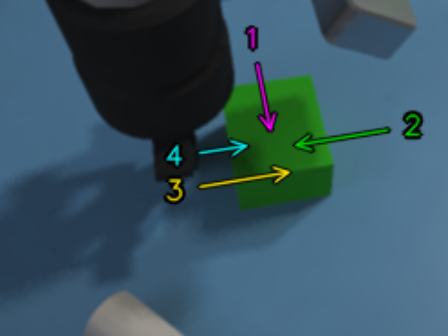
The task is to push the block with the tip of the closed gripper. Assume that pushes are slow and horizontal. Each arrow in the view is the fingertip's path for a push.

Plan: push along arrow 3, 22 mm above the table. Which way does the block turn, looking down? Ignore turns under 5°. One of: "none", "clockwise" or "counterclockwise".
counterclockwise
